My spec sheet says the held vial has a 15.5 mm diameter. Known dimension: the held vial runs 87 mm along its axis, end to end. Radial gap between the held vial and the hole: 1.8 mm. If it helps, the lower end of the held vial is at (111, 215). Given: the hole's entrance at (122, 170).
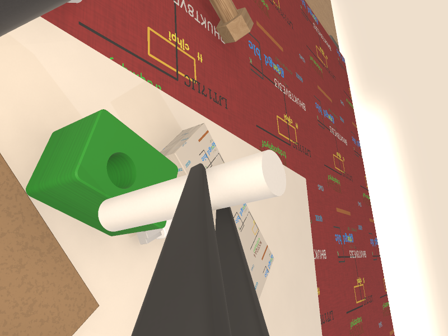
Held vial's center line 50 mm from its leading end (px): (190, 194)
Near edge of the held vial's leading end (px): (99, 219)
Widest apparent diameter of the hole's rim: 37 px
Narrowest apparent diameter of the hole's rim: 28 px
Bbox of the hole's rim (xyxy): [106, 152, 136, 188]
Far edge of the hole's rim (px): (135, 167)
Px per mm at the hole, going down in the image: 2.0
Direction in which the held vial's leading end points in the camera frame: [-0.78, 0.24, 0.58]
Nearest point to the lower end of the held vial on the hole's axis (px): (126, 169)
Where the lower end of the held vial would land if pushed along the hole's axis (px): (107, 216)
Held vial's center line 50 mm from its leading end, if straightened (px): (194, 197)
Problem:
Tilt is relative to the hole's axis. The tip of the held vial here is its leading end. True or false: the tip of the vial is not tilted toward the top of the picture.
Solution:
True
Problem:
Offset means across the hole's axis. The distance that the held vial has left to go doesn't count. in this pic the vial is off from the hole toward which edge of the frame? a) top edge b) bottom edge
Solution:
b
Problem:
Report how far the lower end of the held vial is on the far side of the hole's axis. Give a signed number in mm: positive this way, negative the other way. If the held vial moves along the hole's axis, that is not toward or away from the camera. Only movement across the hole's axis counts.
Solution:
-15.9
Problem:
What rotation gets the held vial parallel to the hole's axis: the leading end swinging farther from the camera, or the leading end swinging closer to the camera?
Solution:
Closer
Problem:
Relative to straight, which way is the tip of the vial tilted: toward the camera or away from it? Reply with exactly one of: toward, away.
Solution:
away
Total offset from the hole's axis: 25.4 mm
